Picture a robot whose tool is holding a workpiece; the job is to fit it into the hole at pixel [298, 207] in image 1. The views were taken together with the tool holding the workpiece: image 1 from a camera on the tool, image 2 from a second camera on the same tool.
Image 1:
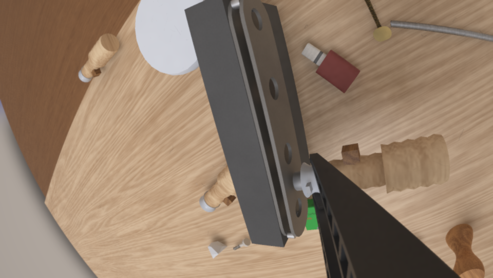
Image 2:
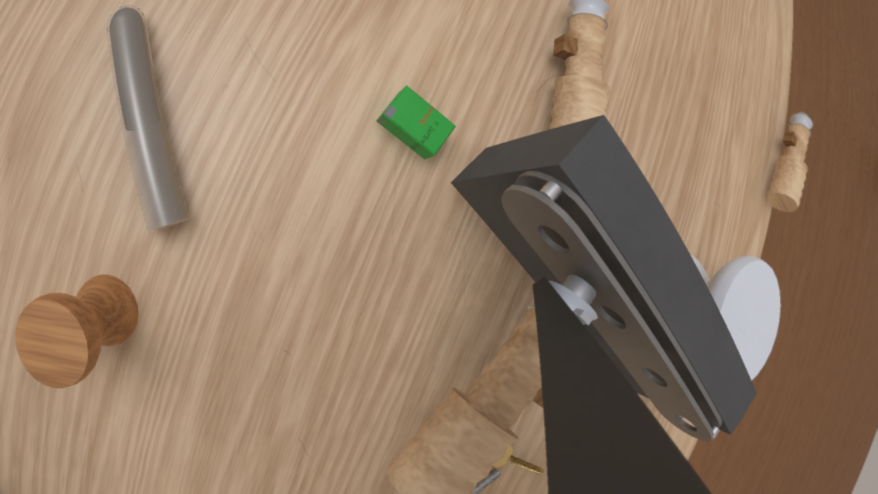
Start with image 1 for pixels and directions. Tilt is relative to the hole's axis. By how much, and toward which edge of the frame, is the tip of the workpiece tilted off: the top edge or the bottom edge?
6° toward the bottom edge

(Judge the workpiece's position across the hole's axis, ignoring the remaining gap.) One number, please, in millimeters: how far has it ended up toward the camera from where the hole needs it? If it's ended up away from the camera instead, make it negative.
+10.3 mm

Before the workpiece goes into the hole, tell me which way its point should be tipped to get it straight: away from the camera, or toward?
Toward

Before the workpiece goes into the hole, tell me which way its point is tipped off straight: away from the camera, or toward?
Away

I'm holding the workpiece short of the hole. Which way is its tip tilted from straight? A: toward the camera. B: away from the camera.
B

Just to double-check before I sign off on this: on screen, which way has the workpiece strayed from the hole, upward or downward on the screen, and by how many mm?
Upward, 15.7 mm

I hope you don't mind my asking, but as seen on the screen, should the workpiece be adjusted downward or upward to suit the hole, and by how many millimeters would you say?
Downward, 15.7 mm

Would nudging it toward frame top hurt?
Yes
